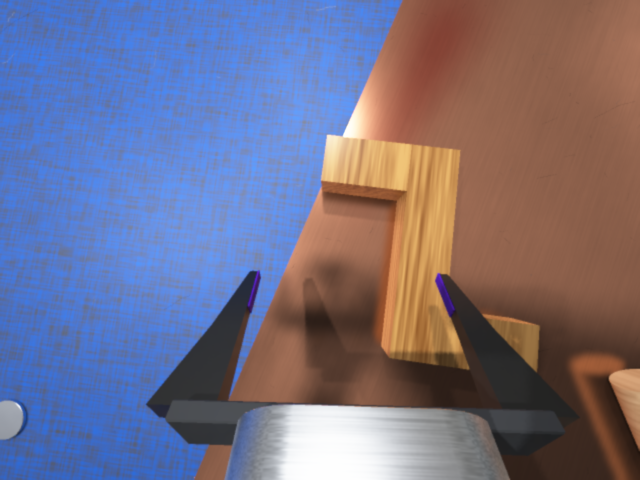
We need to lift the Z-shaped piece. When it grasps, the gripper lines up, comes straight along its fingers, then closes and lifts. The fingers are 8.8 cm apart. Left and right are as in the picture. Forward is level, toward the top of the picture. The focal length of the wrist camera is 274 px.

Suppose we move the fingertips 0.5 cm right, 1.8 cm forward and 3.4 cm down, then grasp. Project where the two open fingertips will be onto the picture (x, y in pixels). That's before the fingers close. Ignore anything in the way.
(282, 244) and (422, 246)

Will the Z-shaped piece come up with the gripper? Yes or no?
No
